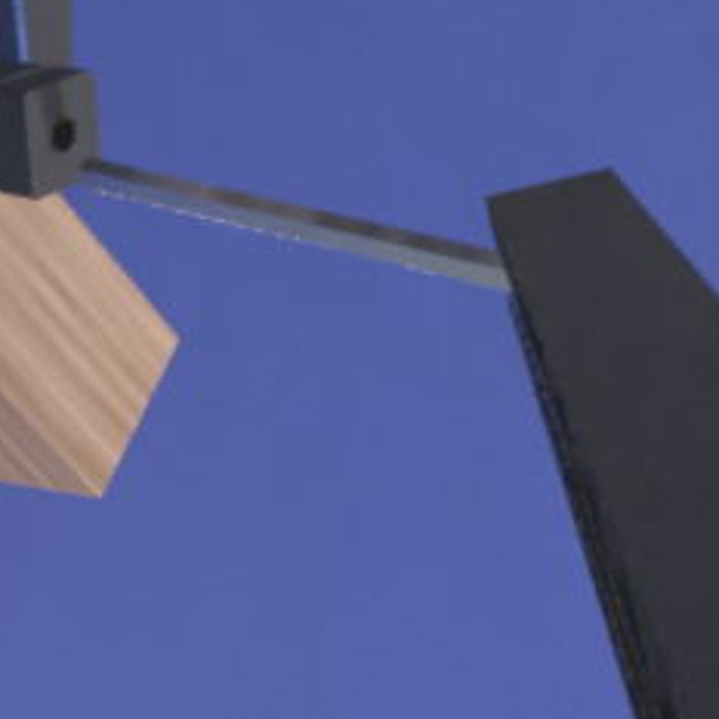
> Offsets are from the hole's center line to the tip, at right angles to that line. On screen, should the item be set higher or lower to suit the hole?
higher

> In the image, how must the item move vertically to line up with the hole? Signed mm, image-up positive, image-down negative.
+4 mm

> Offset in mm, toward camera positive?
-1 mm

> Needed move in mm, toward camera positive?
1 mm

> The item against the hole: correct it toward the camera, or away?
toward the camera

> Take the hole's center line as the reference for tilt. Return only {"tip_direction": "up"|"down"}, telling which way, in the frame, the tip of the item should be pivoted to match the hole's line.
{"tip_direction": "down"}

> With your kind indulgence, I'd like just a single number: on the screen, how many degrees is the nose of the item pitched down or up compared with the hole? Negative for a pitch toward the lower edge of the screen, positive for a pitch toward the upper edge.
+2.4°
